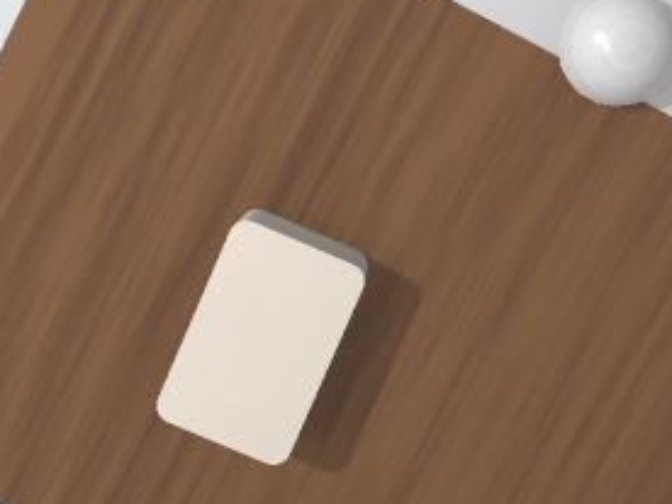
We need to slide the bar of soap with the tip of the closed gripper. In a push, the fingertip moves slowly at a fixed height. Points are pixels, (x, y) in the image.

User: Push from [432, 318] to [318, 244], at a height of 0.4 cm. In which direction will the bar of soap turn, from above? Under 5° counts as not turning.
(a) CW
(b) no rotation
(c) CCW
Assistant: c
